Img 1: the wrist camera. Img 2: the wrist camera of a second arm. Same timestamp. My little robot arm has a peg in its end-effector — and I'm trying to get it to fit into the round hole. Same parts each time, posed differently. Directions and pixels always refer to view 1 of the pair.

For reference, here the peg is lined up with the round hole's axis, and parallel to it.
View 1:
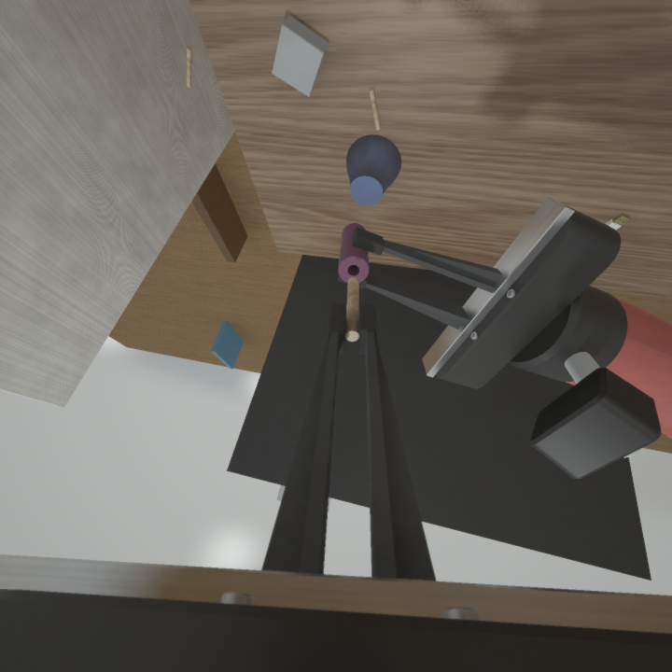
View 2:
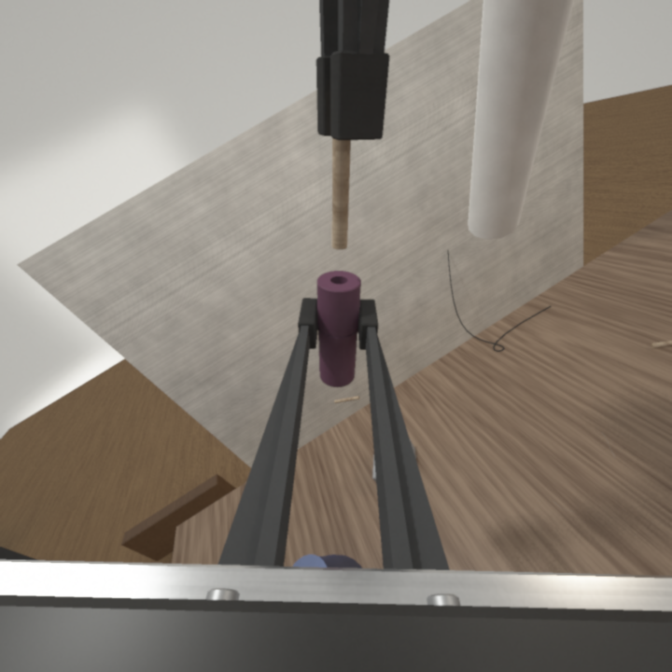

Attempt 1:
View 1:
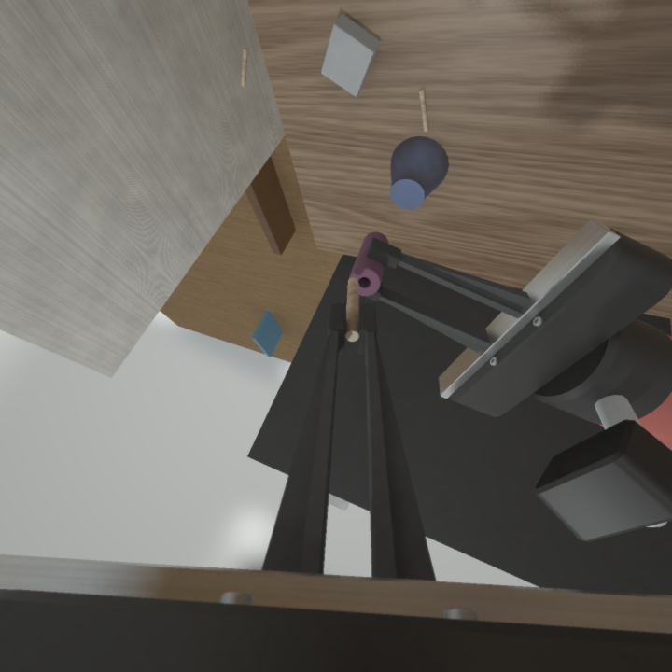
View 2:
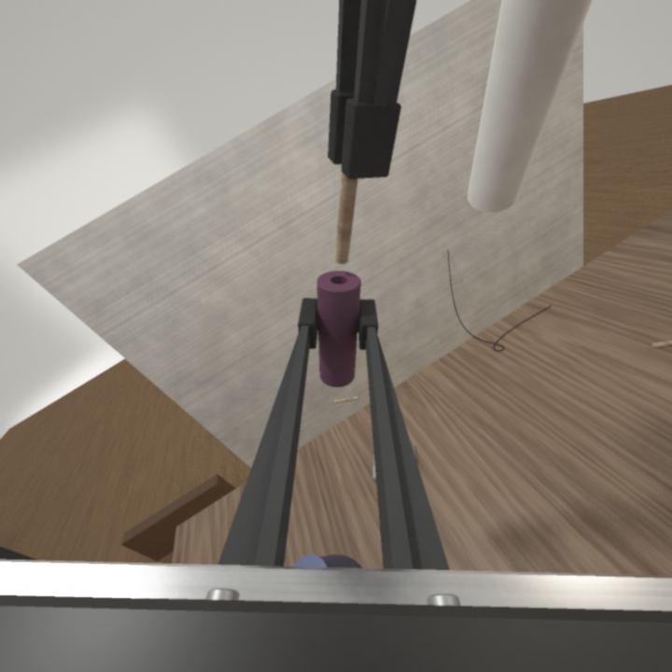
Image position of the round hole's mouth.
(364, 282)
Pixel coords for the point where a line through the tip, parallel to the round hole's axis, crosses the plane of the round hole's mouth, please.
(355, 277)
